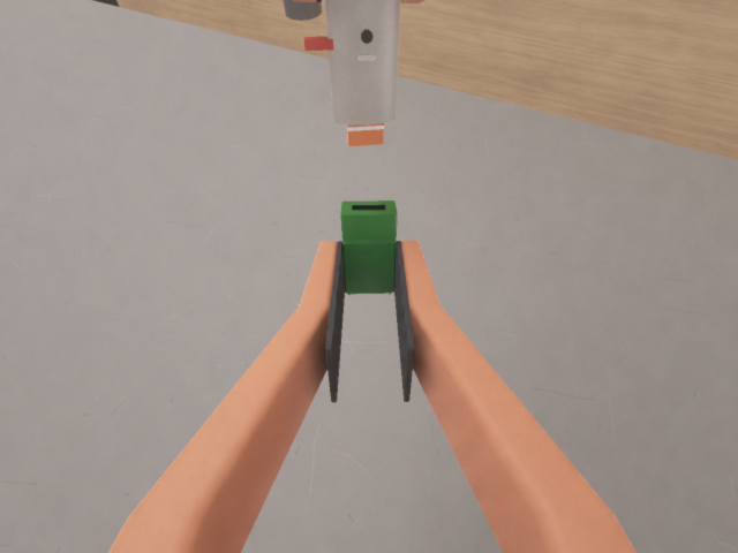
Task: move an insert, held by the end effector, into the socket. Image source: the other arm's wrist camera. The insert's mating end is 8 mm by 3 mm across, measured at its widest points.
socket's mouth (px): (368, 207)
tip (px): (365, 143)
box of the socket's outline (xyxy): [351, 204, 385, 210]
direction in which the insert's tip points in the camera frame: [0.01, 0.77, 0.64]
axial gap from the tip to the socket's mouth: 14 mm
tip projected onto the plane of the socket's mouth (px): (365, 201)
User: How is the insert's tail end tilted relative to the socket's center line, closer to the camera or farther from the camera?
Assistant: closer
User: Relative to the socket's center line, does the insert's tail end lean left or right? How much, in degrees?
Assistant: 0°
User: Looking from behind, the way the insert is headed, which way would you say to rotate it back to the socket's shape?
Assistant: Clockwise.
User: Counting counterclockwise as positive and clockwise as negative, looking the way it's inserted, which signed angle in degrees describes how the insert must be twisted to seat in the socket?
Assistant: -8°
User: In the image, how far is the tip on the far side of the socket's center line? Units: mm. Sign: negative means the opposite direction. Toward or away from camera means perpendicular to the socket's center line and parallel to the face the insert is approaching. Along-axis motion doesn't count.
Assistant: 4
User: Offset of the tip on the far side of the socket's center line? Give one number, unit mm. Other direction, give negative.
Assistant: 4
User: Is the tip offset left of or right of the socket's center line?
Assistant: left
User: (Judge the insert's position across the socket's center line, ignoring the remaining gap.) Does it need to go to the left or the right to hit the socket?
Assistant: right
